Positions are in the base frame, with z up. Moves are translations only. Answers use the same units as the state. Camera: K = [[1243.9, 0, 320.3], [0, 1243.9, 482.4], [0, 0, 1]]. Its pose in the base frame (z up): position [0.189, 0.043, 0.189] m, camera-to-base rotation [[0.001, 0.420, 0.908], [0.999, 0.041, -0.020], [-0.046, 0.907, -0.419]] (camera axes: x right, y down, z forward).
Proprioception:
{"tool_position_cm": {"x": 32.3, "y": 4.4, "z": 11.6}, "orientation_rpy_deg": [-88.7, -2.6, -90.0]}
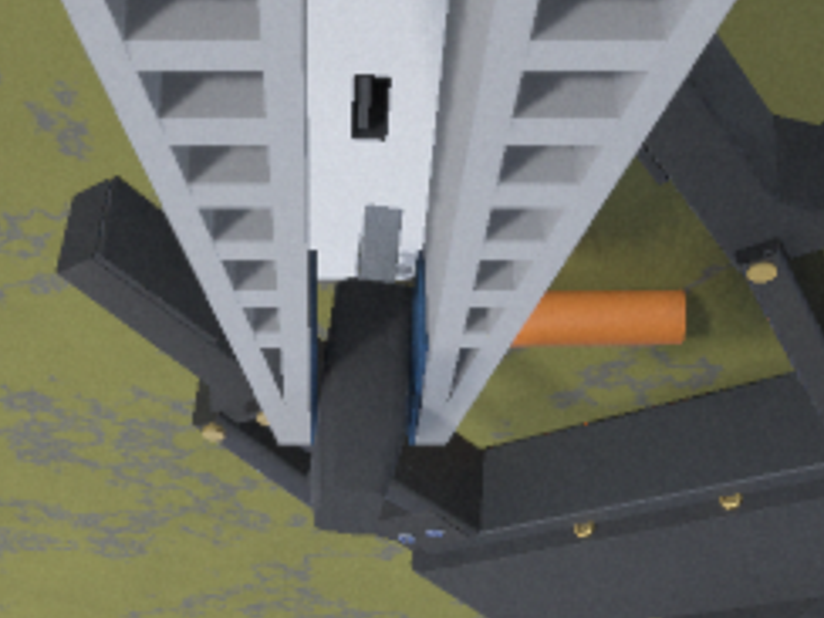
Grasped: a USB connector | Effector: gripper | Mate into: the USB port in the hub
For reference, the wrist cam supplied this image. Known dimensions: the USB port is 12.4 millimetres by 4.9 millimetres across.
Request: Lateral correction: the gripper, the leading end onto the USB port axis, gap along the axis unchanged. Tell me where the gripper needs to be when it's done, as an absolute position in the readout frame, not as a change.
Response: {"x": 32.5, "y": 4.2, "z": 11.6}

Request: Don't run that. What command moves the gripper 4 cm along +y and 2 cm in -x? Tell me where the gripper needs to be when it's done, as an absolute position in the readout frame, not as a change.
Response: {"x": 30.3, "y": 8.4, "z": 11.6}
